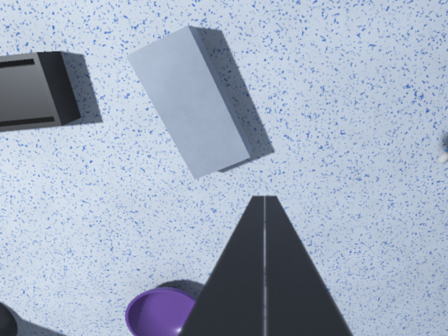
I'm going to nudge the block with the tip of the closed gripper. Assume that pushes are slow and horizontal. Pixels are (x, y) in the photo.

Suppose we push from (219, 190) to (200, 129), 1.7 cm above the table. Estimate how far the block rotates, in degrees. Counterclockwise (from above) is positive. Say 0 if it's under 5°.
0
